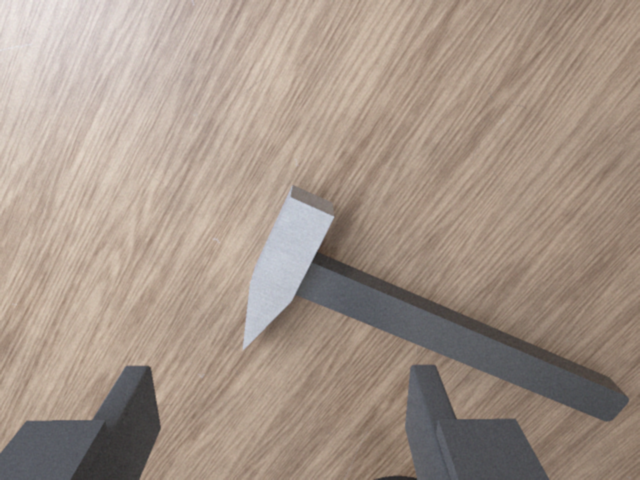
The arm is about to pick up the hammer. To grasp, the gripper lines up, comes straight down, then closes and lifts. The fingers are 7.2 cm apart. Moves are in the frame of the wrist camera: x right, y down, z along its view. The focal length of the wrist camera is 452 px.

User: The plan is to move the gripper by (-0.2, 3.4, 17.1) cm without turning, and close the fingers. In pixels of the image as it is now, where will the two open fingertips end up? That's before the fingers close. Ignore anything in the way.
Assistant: (246, 358) and (354, 358)

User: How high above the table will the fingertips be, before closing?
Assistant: 0.7 cm

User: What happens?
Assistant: The fingers miss it, and close on air.
